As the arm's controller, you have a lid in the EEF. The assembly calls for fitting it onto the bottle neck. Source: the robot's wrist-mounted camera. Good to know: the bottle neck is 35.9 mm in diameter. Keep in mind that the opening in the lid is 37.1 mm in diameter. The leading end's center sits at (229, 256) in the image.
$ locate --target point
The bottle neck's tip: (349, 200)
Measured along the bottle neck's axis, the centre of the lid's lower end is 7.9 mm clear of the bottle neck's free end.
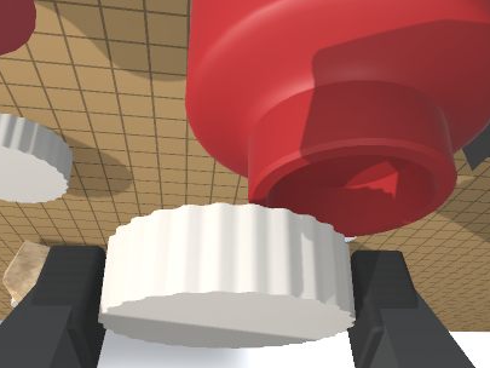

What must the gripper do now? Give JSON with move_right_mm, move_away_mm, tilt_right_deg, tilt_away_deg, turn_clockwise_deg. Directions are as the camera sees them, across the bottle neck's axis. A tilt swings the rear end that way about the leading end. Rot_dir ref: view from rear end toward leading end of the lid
{"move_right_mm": 21.8, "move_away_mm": -5.3, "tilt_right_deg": 0, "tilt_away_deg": 0, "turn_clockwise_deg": 0}
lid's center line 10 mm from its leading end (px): (228, 310)
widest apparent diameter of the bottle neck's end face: 201 px
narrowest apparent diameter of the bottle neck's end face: 90 px
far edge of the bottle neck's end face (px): (341, 237)
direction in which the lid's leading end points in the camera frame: [-0.01, -0.91, 0.41]
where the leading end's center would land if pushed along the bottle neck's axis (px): (230, 217)
